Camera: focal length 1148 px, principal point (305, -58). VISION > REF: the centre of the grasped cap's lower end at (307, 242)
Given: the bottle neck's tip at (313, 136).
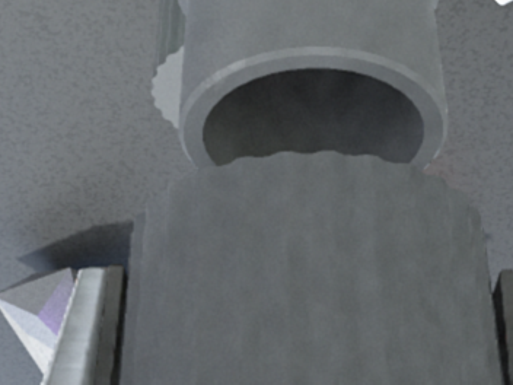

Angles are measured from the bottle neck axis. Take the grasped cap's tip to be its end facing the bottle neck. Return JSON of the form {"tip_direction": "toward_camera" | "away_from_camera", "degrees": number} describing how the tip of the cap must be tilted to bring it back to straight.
{"tip_direction": "away_from_camera", "degrees": 3}
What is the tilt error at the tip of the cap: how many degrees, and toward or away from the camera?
3° toward the camera
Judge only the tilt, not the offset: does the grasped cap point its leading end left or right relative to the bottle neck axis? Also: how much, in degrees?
0 degrees
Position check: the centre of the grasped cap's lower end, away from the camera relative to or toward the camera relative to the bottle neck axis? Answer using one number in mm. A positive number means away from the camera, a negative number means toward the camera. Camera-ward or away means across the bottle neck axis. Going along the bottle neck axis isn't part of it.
-0.6
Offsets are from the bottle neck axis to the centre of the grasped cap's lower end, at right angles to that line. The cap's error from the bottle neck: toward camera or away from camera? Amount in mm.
Toward camera, 0.6 mm.
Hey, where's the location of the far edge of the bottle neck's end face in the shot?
(314, 206)
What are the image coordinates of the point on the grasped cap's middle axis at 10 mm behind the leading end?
(309, 338)
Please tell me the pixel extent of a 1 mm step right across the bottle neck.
9.1
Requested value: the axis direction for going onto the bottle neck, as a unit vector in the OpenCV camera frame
[-0.02, -0.71, 0.70]
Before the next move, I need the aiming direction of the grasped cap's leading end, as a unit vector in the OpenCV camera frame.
[-0.02, -0.75, 0.66]
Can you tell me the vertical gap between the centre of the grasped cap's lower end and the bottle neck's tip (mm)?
13.3
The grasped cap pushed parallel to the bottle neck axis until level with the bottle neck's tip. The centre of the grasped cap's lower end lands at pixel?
(305, 133)
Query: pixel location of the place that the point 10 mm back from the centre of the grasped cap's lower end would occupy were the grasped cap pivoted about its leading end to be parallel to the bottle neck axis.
(309, 335)
